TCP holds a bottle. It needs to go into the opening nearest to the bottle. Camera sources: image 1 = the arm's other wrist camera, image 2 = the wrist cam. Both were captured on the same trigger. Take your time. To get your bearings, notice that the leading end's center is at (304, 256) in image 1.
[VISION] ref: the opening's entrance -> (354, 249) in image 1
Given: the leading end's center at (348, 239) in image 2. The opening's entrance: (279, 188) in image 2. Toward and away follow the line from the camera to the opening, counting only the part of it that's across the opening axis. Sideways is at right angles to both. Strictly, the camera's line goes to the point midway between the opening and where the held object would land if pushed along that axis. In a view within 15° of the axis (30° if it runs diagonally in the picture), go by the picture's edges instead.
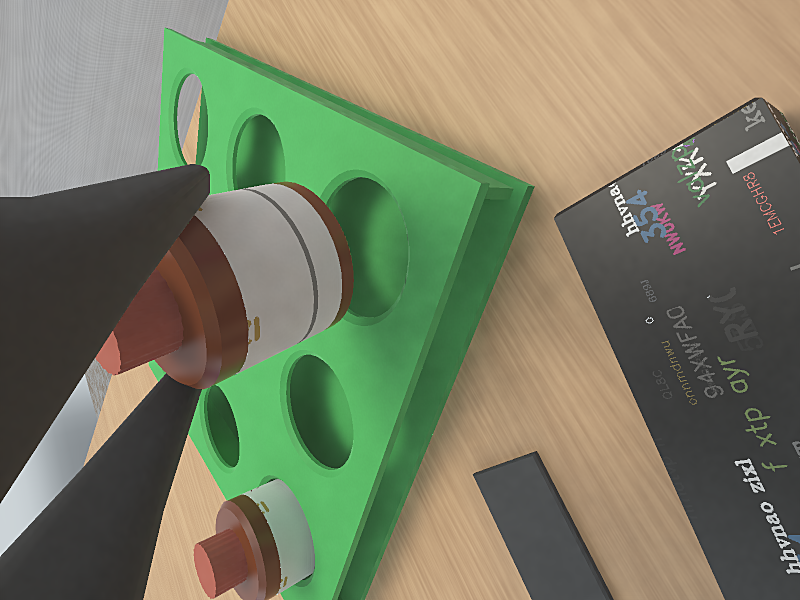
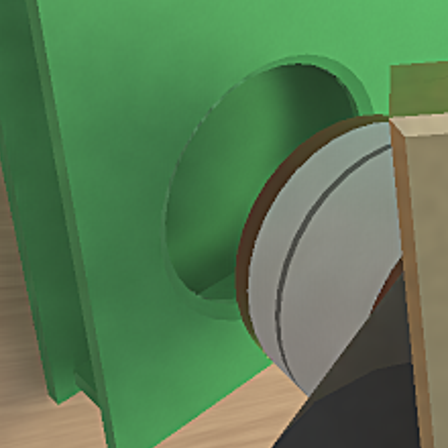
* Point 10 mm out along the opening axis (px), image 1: (326, 251)
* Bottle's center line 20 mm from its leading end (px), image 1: (239, 278)
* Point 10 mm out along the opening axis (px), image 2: (320, 212)
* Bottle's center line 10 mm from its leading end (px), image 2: (387, 265)
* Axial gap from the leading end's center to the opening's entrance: 18.2 mm
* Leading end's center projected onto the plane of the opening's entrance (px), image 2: (270, 192)
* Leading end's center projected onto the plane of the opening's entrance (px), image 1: (358, 252)

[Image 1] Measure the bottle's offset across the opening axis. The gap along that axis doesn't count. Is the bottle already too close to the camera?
Yes

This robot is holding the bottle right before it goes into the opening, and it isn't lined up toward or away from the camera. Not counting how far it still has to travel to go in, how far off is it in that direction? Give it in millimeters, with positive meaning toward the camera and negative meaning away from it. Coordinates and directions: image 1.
+1.5 mm

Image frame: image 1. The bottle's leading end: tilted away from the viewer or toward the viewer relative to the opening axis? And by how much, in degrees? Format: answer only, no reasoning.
Away, 5 deg

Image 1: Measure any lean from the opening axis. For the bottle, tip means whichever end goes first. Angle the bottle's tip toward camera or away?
toward

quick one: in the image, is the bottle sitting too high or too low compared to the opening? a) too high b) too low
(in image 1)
b

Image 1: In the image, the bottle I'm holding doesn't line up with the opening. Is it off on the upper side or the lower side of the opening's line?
lower

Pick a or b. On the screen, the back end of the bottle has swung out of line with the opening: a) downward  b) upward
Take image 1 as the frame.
a

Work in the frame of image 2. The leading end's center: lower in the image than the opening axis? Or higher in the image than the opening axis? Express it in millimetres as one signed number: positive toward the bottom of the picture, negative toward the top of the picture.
1.3

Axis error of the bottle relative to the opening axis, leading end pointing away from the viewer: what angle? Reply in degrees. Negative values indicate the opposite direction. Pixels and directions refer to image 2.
12

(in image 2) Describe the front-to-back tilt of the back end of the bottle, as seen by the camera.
Leaning toward the camera
